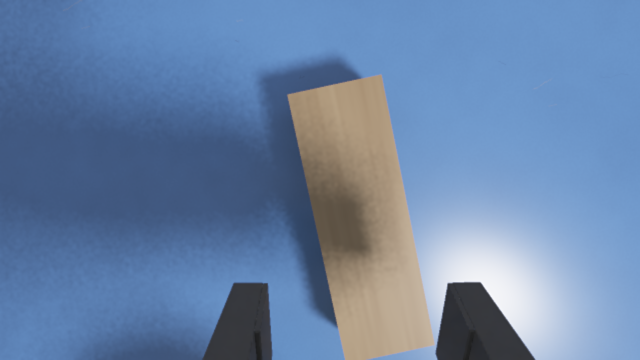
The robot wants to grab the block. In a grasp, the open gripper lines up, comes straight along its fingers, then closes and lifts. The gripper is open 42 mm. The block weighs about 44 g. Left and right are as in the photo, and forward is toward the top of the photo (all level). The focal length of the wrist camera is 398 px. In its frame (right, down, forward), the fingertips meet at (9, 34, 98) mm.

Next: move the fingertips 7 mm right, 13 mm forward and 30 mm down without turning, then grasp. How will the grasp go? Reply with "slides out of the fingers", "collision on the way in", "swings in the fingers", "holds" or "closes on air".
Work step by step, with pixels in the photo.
Open fingertips: (303, 241) and (434, 241)
Their height above the table: 33 mm
Way in: clear.
Between the pads: nothing. They close 4 mm short of it.
Answer: closes on air

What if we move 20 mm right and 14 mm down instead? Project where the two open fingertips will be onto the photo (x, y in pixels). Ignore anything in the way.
(345, 298) and (494, 297)

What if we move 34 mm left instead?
(131, 320) and (303, 319)
